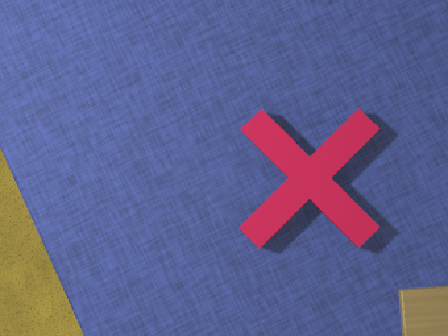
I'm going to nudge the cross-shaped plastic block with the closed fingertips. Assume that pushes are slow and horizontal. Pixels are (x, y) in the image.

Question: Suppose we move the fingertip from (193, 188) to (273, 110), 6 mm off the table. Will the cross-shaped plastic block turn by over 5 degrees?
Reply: Yes.
